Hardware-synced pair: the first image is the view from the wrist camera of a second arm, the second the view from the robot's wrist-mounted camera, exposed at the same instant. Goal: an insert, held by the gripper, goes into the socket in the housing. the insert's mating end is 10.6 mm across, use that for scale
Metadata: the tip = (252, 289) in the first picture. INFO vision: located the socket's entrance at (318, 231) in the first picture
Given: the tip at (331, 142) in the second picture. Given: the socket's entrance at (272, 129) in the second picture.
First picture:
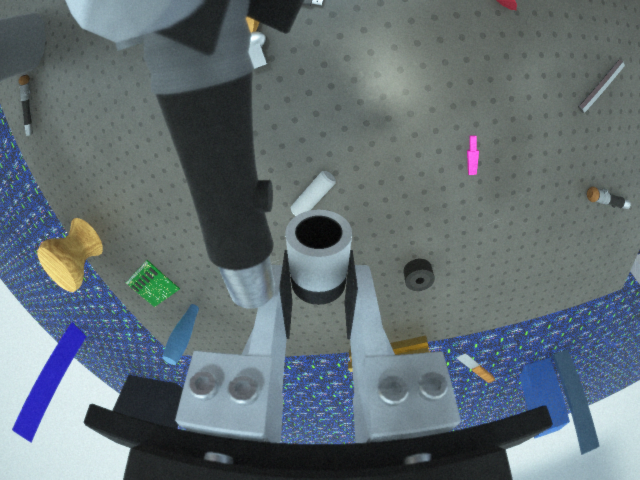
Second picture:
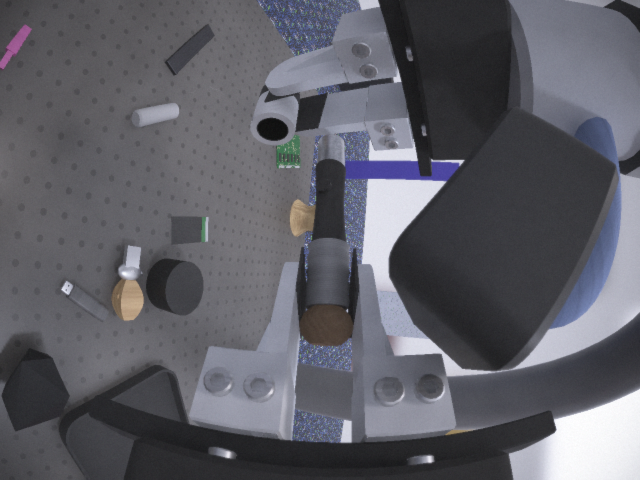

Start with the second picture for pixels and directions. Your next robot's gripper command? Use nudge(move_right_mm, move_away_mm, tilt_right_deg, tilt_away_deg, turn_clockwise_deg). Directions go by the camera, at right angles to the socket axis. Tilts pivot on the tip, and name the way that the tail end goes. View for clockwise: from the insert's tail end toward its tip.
nudge(-23.9, -3.8, 0, 0, 0)
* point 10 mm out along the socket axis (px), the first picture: (318, 202)
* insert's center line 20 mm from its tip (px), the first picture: (234, 225)
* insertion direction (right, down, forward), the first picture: [-0.01, 0.69, 0.73]
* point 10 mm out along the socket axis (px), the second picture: (268, 147)
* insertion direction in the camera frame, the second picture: [0.04, -0.90, 0.44]
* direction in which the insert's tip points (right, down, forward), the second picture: [0.04, -0.90, 0.44]
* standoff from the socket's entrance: 0.2 mm
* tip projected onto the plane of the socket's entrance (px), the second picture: (331, 142)
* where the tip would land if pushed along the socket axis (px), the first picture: (252, 290)
